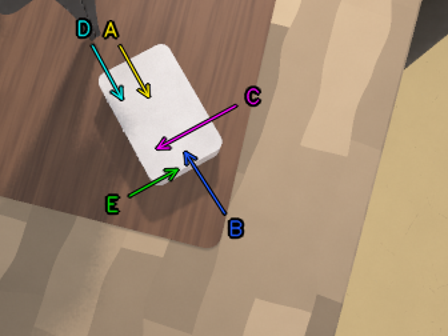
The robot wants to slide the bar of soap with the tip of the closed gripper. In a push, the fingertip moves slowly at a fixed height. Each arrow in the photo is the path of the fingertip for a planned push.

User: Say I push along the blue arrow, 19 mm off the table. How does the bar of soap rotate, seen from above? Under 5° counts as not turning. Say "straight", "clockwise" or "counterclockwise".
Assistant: straight
